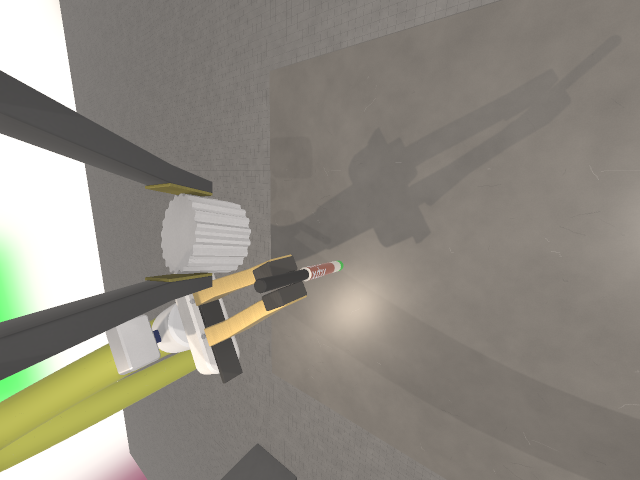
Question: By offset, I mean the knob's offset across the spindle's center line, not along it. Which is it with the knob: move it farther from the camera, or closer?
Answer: Move it closer to the camera, 3.1 mm.
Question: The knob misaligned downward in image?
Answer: No
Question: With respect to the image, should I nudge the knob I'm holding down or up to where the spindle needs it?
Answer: down
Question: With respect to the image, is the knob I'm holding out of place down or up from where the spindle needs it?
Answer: up
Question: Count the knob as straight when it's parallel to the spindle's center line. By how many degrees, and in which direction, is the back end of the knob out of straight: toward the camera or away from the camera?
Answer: 16.9°, away from the camera
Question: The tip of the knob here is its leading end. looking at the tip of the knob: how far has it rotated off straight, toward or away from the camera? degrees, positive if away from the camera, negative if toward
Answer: -16.9°
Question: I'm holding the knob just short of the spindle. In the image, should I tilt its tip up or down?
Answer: Up
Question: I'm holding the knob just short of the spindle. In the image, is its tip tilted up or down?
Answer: Down
